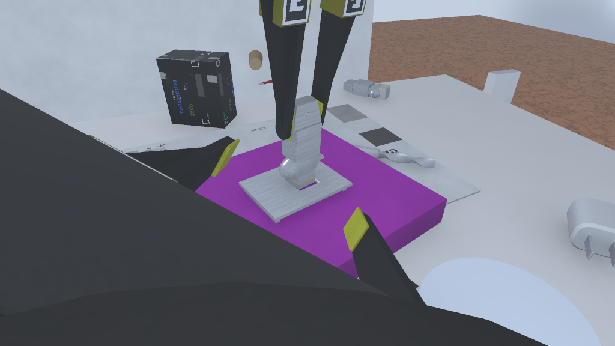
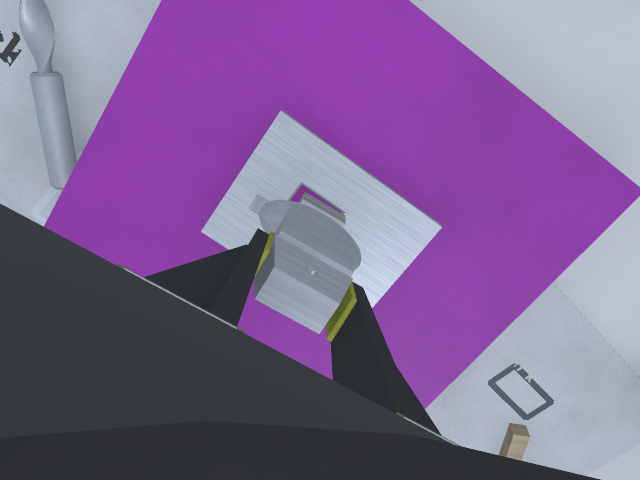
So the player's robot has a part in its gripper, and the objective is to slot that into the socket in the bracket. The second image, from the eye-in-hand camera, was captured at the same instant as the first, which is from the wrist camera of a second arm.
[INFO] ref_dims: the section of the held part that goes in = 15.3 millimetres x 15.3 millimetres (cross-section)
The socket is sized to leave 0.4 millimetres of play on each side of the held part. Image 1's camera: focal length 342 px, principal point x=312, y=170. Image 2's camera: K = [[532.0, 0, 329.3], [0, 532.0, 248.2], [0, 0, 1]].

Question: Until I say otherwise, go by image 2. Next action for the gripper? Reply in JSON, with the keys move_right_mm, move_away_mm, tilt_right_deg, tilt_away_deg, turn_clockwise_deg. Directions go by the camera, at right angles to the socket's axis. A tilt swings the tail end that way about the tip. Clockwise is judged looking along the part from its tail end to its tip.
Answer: {"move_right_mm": -2.1, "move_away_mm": -0.8, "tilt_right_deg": 0, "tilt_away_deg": 4, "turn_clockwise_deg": 5}
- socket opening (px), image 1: x=302, y=180
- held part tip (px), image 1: x=299, y=180
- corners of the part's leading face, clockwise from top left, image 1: x=285, y=179, x=301, y=172, x=314, y=182, x=298, y=189
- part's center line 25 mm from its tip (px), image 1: x=300, y=151
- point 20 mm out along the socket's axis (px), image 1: x=302, y=156
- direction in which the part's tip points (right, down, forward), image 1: [-0.05, 0.81, 0.58]
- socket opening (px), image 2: x=308, y=217
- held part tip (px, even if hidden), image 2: x=313, y=222
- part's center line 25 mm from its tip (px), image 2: x=308, y=247
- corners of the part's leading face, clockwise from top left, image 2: x=305, y=192, x=344, y=215, x=321, y=250, x=283, y=229
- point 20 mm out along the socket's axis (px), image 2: x=302, y=240
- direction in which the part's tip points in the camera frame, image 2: [0.03, -0.33, 0.94]
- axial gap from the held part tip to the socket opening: 1 mm
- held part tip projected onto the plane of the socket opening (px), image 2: x=313, y=221
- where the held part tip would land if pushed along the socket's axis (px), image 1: x=299, y=181

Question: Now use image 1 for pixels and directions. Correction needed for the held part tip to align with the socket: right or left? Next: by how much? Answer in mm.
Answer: 2 mm right

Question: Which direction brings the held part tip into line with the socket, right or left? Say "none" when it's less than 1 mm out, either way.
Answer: right
